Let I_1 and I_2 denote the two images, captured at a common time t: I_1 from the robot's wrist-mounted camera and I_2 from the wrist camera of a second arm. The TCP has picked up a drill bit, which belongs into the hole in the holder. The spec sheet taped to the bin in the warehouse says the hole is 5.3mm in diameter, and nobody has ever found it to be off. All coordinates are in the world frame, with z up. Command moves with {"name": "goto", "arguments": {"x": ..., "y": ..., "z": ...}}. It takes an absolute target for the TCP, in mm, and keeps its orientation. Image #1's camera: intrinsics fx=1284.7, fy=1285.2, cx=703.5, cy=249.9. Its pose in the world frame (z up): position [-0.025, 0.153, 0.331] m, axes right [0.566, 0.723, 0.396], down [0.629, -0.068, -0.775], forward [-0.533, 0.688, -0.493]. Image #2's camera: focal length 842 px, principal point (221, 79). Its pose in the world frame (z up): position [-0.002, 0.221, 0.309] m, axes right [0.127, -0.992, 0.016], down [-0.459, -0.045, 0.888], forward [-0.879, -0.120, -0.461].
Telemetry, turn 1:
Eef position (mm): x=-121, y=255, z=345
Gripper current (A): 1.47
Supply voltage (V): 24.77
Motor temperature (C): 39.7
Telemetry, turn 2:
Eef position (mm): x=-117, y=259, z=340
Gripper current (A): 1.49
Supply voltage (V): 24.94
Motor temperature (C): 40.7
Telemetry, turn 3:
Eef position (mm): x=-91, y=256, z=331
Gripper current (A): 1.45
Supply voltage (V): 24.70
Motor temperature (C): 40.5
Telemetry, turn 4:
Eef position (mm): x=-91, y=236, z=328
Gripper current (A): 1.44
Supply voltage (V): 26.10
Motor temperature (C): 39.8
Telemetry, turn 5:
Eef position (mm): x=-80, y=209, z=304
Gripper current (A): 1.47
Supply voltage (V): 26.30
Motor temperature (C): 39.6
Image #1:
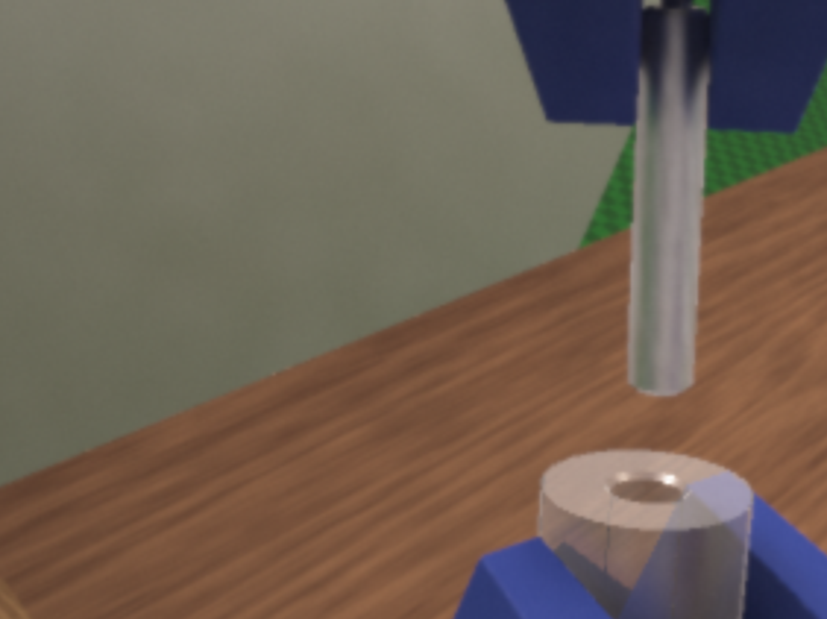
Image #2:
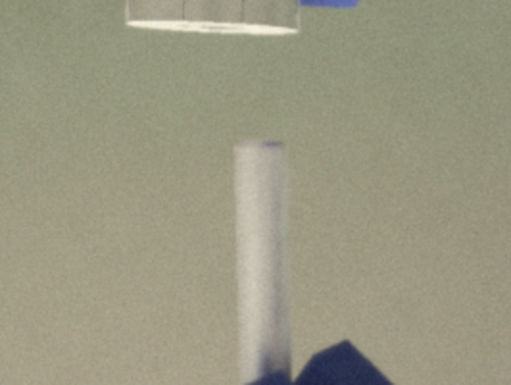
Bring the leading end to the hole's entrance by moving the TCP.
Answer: {"name": "goto", "arguments": {"x": -80, "y": 213, "z": 293}}

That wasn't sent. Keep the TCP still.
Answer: {"name": "goto", "arguments": {"x": -80, "y": 209, "z": 304}}
